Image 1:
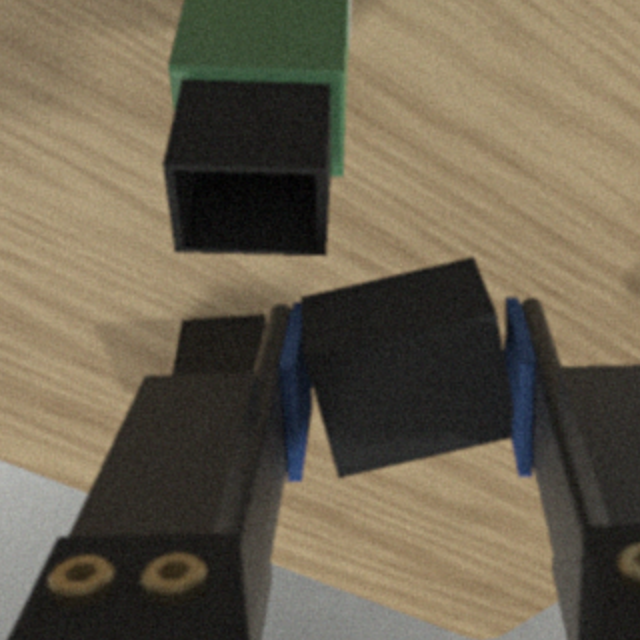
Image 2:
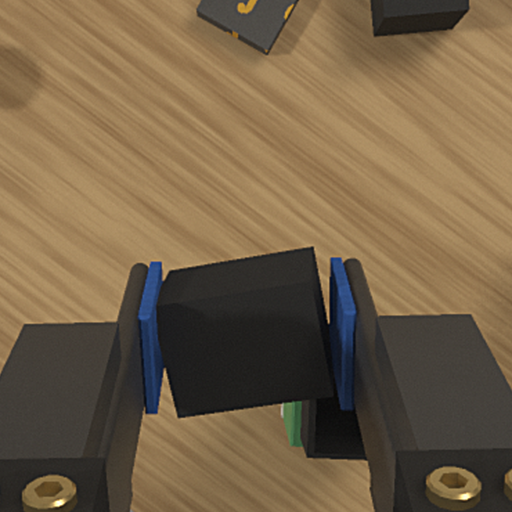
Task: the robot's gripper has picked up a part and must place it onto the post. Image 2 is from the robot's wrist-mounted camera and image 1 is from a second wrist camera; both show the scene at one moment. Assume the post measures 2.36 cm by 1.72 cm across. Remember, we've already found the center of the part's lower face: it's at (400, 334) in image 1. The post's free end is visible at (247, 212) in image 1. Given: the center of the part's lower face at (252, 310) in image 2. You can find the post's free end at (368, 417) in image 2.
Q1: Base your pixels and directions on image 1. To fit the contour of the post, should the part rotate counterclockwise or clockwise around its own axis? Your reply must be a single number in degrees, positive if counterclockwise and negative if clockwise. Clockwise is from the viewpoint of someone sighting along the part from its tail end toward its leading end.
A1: -13
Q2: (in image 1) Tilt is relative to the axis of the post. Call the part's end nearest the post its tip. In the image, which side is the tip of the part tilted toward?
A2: Left
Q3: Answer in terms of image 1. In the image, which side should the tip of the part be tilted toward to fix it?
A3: Right
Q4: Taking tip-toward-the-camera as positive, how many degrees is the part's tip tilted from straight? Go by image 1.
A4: -19 degrees
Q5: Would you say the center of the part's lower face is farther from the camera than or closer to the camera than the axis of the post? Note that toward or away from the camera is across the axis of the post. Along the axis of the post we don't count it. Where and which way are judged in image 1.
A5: Farther
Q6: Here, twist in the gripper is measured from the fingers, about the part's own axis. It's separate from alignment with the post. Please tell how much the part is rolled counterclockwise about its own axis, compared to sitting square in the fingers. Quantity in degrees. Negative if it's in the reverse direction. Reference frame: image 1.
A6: 10
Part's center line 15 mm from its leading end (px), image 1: (411, 381)
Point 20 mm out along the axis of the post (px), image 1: (235, 305)
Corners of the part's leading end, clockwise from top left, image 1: (300, 295), (473, 255), (495, 370), (331, 409)
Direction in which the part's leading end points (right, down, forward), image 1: [-0.10, -0.45, 0.89]
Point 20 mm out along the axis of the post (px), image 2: (383, 435)
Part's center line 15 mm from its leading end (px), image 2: (244, 340)
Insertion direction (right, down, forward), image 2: [0.00, -0.01, 1.00]
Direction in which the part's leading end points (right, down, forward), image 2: [0.10, -0.32, 0.94]
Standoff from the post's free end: 5 mm
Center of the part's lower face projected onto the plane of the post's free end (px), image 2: (251, 309)
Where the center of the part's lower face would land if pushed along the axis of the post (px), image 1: (400, 311)
